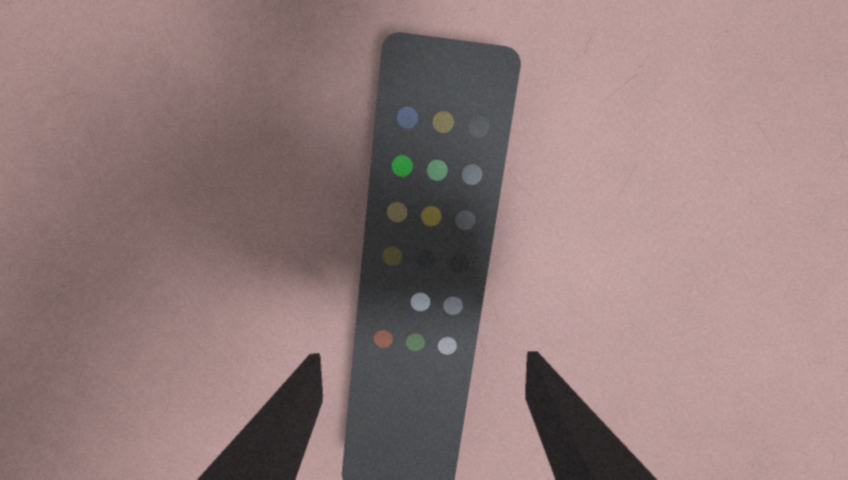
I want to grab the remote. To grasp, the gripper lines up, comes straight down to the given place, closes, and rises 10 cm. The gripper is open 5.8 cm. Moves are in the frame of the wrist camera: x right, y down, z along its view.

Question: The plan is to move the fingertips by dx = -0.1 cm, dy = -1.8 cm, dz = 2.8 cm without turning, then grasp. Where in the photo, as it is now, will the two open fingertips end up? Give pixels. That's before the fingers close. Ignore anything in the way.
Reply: (336, 299) and (503, 297)

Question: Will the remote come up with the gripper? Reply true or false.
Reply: false
